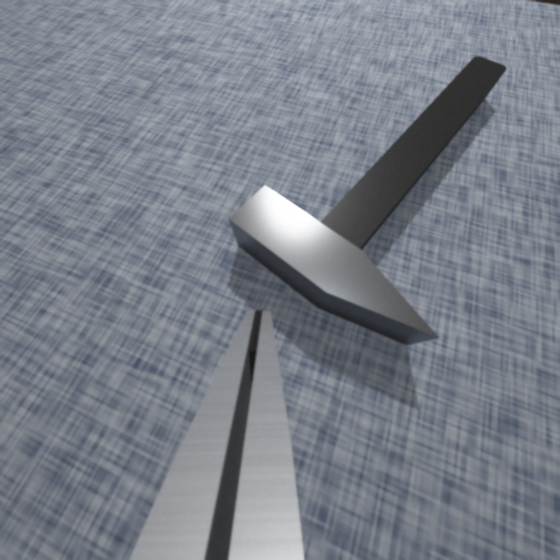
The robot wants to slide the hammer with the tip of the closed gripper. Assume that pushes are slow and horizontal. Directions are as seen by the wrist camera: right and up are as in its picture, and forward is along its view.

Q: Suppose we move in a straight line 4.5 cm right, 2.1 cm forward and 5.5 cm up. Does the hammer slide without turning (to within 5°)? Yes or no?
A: Yes
